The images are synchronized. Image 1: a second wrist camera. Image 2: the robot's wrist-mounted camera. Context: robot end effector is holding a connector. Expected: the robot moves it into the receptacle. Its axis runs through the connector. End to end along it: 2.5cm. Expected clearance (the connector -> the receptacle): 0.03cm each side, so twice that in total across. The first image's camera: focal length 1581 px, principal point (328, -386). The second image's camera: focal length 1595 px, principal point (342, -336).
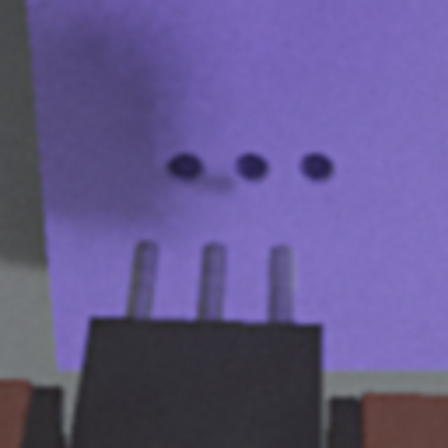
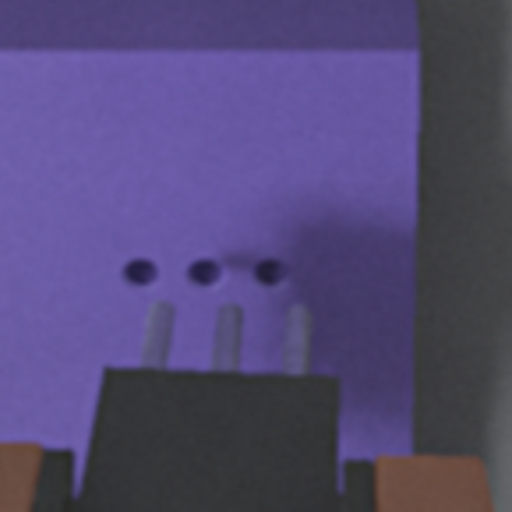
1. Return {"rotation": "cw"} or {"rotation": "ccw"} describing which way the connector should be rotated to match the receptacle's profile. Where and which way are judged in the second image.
{"rotation": "ccw"}

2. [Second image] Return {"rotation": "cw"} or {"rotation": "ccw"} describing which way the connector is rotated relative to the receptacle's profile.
{"rotation": "cw"}

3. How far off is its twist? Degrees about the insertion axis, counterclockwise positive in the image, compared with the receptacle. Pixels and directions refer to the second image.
-2.7

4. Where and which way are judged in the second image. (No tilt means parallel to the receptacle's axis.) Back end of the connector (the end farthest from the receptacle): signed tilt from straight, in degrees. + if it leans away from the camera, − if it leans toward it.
-2.5°

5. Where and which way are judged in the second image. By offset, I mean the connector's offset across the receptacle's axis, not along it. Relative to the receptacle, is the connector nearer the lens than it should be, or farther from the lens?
Nearer

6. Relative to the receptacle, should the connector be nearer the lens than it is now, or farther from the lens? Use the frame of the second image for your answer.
Farther

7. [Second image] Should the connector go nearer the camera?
No

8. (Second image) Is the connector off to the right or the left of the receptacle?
It's off to the right.

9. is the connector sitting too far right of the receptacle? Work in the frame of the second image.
yes

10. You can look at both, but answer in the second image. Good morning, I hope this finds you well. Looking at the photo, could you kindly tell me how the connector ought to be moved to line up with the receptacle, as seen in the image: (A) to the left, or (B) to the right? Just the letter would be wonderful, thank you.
A
